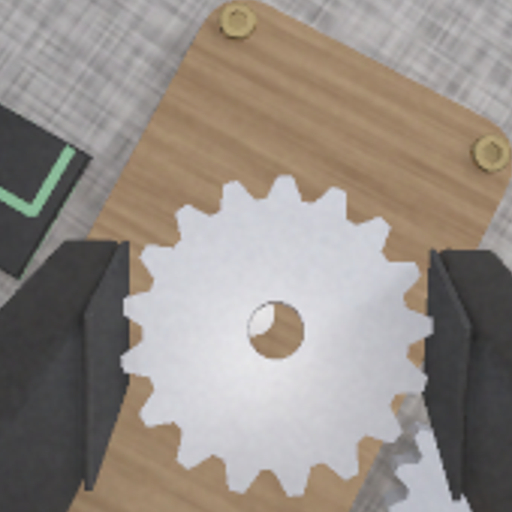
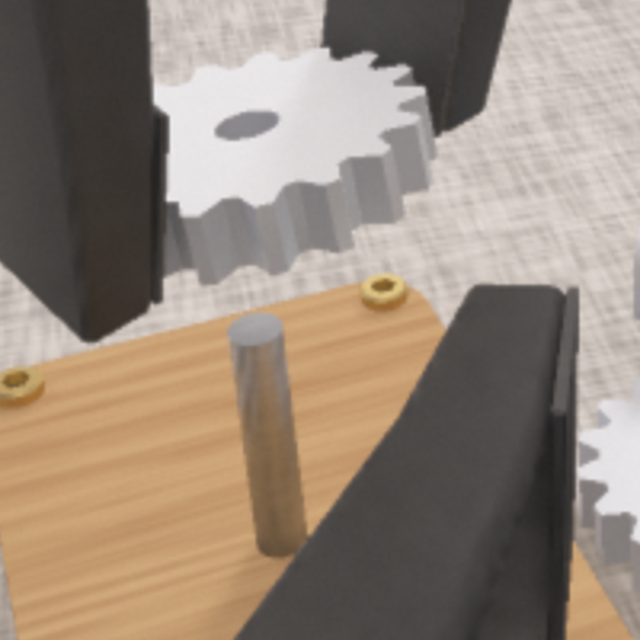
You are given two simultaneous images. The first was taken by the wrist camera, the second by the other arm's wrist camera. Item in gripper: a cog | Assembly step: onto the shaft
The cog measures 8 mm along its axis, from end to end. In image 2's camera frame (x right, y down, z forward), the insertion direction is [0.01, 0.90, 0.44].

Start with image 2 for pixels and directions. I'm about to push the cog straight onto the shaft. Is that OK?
Not yet. Tilt the cog's rear end 6° right and 4° to the near side, pivoting on its leading end. Shift the cog 0.26 cm left and 0.10 cm to the near side. Then slide it straight on.
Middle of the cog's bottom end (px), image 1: (276, 331)
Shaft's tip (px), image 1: (253, 314)
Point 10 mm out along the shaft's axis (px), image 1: (254, 320)
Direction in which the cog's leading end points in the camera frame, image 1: [0.00, 0.25, 0.97]
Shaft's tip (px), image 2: (255, 328)
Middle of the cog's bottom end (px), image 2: (262, 189)
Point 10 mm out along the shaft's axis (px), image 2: (245, 252)
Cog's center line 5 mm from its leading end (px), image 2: (252, 147)
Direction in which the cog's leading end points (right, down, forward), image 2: [0.13, 0.91, 0.40]
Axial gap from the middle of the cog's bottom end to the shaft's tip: 1.69 cm
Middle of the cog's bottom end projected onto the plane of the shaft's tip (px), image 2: (278, 320)
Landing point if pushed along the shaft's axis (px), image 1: (272, 319)
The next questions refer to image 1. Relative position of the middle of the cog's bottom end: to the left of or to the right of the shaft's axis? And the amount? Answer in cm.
0.27 cm right
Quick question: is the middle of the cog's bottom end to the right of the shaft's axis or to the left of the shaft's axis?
Right
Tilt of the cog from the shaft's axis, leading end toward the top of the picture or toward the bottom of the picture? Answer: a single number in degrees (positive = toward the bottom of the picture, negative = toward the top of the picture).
7
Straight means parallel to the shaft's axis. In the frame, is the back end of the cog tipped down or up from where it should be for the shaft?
up
